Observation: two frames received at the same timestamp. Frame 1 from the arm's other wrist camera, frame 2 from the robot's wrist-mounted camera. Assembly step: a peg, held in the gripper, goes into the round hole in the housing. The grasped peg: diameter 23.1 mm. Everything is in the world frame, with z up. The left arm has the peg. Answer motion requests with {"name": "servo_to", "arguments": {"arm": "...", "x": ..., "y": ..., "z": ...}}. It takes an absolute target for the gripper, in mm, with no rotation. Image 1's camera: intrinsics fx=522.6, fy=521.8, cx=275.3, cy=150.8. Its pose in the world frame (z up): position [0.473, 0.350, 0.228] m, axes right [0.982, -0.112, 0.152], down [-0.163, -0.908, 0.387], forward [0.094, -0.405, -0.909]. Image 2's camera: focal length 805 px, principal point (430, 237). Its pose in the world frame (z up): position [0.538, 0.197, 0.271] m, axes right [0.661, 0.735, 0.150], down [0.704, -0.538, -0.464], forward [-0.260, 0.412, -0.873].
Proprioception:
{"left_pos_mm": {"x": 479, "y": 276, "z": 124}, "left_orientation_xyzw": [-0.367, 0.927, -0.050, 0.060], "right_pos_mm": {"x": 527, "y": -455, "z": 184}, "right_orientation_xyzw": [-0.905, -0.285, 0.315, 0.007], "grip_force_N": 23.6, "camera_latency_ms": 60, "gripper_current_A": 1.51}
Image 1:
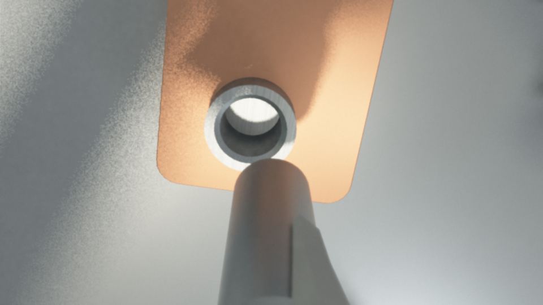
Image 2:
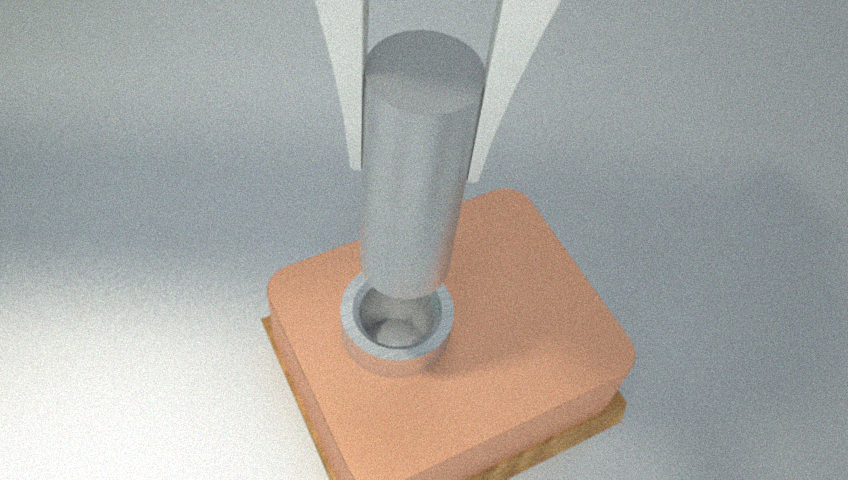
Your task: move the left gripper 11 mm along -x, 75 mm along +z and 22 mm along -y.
{"name": "servo_to", "arguments": {"arm": "left", "x": 468, "y": 254, "z": 199}}
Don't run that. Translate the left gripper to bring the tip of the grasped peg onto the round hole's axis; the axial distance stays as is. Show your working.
Now at {"x": 479, "y": 276, "z": 124}
Move by {"x": -7, "y": 7, "z": -1}
x: 479 - 7 = 472
y: 276 + 7 = 283
z: 124 - 1 = 123
Final answer: {"name": "servo_to", "arguments": {"arm": "left", "x": 472, "y": 283, "z": 123}}
